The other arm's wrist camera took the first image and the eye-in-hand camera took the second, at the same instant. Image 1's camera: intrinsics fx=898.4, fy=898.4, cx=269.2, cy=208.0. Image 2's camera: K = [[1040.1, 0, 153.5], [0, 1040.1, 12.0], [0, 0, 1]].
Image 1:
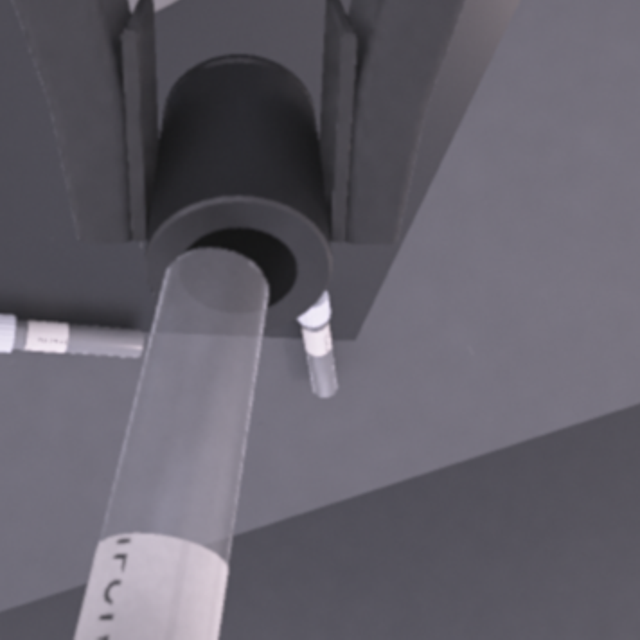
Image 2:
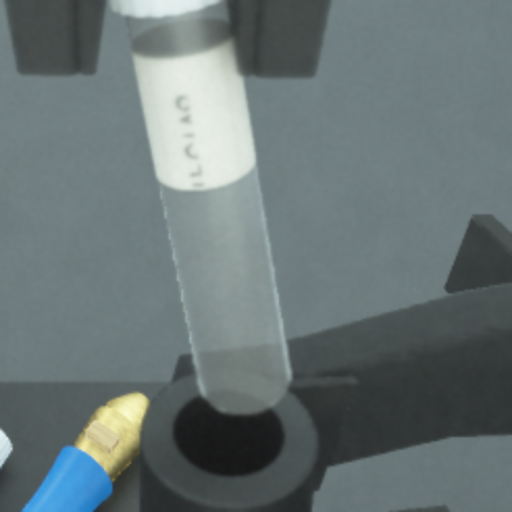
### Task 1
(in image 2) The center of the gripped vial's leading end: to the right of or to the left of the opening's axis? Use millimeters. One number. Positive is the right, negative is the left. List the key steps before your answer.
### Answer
Tip at (246, 385), opening at (228, 431)
Gap along the axis ≈ 4.3 mm
Pushed straight in, it lands at (244, 412)
Its miss has a component of 15.1 px to the right
Scale that way ≈ 8.14 px/mm
Offset = 15.1 / 8.14 = 1.9 mm
Final answer: 1.9
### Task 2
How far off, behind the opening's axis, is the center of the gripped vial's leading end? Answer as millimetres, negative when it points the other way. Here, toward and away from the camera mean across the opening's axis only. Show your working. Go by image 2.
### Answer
Image 2: tip at (246, 385), opening at (228, 431)
Image 1: tip at (218, 278), opening at (238, 272)
Let g be the gap along the axis, d the offset away from image 2's camera, and s the offset to the right in image 2
s ≈ 1.9 mm
In image 2 it looks 5.4 mm out along the axis: 0.7 g + 0.72 d - 0.01 s = 5.4
In image 1 it looks 0.7 mm out along the axis: 0.69 g - 0.31 d - 0.66 s = 0.7
Solving: g = 4.3 mm, d = 3.3 mm
Final answer: 3.3
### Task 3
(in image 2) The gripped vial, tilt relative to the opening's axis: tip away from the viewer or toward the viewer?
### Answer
Toward
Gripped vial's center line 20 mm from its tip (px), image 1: (185, 445)
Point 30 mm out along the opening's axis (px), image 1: (237, 503)
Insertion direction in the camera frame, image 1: [-0.02, -0.63, 0.77]
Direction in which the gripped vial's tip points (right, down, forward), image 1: [0.12, -0.73, 0.67]
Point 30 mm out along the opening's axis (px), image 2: (237, 227)
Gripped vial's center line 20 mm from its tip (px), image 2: (220, 246)
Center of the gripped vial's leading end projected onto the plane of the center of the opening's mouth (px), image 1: (218, 251)
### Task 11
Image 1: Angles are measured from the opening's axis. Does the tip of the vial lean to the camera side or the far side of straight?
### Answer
It leans to the camera side, by 9°.
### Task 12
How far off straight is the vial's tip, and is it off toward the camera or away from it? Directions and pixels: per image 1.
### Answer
9°, toward the camera
